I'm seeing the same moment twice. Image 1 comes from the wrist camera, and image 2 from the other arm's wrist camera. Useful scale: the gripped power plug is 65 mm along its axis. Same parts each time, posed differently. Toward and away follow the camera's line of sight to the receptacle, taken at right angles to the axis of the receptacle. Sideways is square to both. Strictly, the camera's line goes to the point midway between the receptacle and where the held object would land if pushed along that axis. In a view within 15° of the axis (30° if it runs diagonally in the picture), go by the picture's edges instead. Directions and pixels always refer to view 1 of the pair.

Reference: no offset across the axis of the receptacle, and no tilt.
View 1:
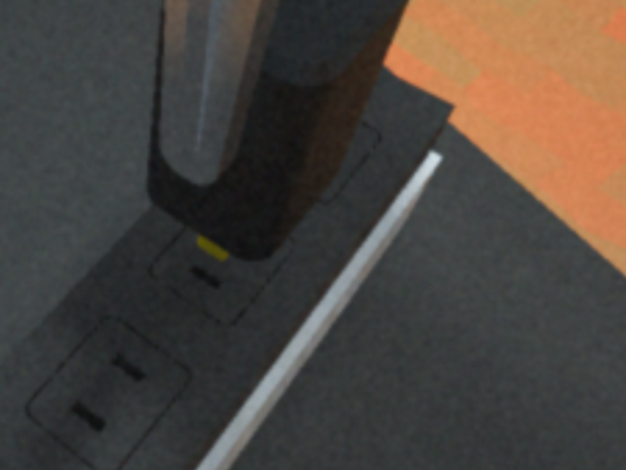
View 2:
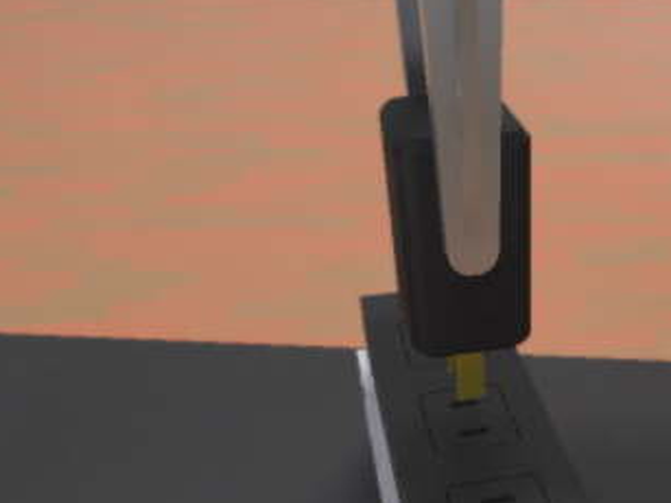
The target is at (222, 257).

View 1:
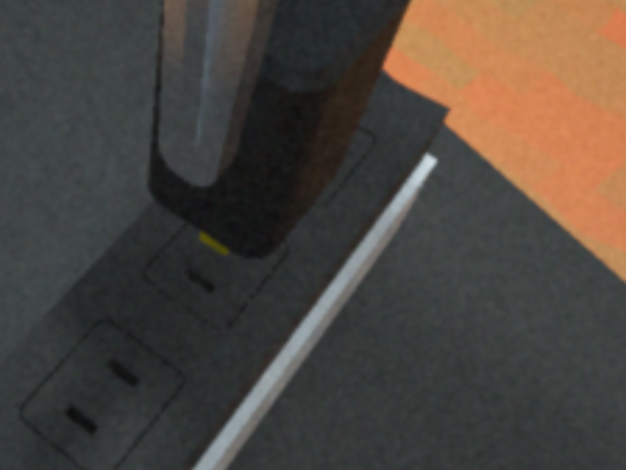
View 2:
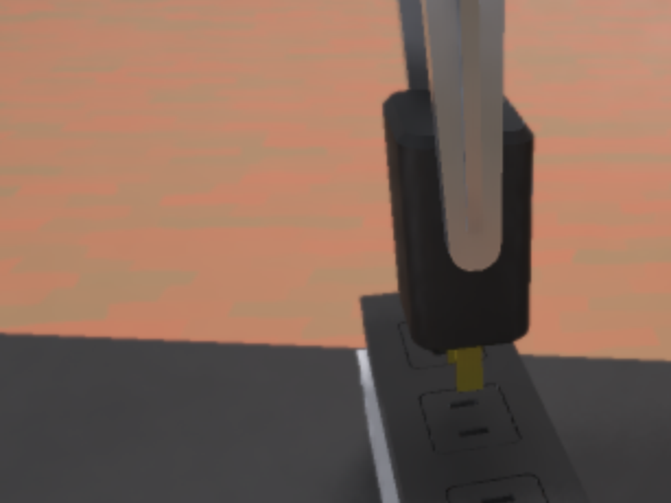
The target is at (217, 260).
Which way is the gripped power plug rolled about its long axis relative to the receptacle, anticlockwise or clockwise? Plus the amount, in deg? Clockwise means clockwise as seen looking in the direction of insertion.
0°
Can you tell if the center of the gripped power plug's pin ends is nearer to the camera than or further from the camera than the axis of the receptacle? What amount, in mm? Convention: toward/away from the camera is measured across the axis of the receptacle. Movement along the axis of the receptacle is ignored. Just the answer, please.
Further, 3 mm
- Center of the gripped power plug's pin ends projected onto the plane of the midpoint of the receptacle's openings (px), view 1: (224, 252)

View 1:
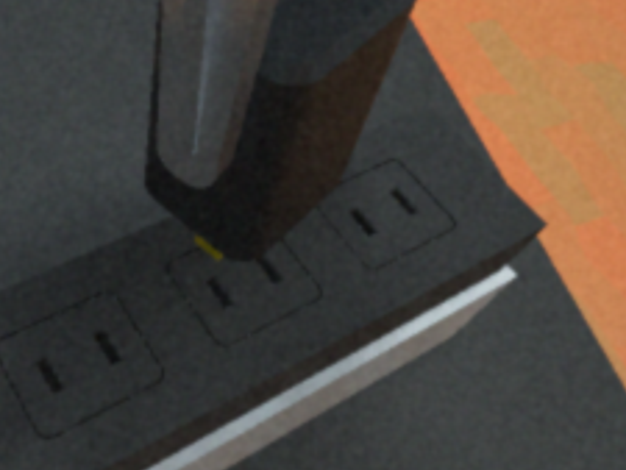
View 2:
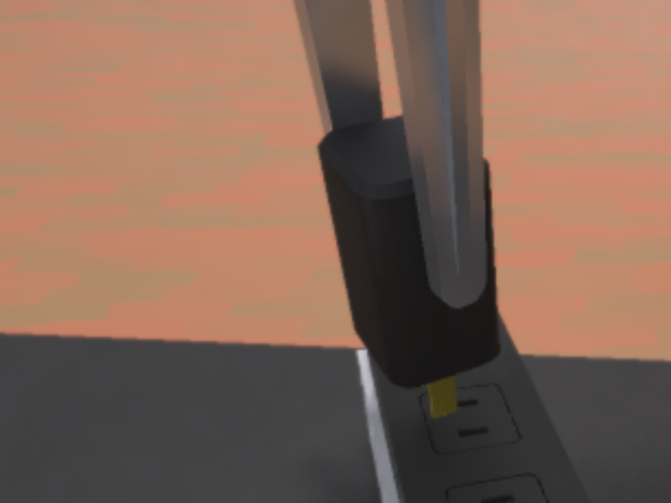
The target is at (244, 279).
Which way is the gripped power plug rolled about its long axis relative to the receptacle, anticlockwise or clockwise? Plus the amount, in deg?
Anticlockwise, 14°
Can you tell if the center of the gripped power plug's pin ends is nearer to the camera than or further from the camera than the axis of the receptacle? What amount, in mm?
Further, 5 mm
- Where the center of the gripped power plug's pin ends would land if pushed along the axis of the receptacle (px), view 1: (221, 249)

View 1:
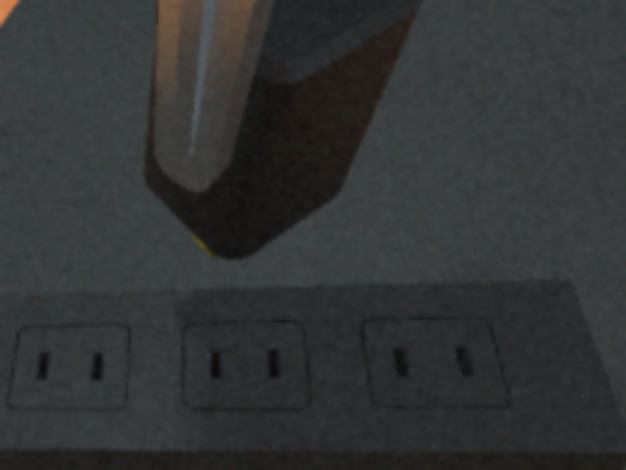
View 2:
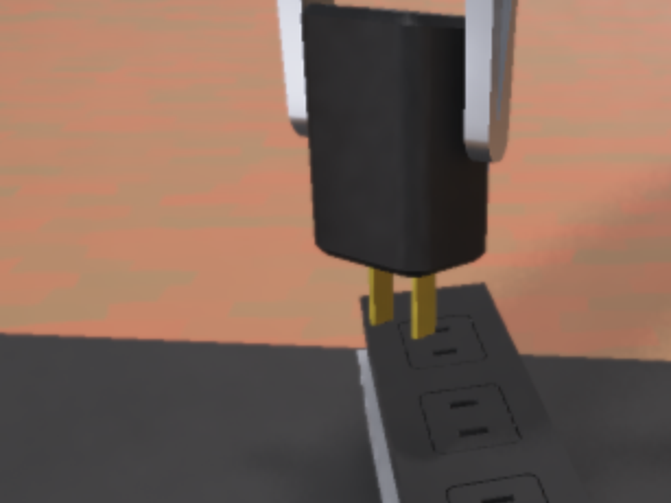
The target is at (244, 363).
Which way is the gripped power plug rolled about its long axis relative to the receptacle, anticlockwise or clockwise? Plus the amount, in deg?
Anticlockwise, 40°
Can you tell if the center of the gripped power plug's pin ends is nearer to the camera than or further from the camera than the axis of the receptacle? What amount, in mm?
Further, 14 mm
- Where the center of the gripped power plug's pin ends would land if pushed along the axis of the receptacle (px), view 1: (232, 308)

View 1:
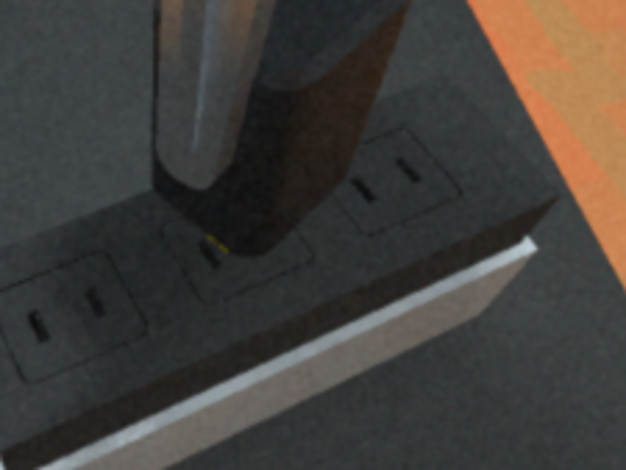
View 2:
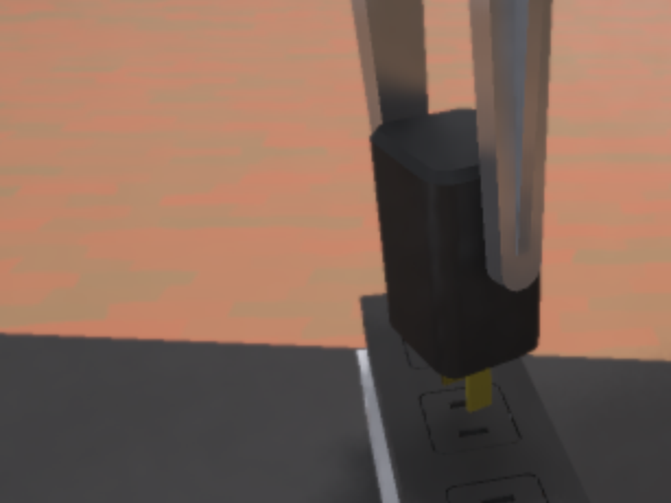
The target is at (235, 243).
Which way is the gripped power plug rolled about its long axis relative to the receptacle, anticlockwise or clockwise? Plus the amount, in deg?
Anticlockwise, 19°
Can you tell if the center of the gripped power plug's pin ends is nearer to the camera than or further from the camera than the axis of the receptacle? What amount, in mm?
0 mm
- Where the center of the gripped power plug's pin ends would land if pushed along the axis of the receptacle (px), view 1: (234, 242)
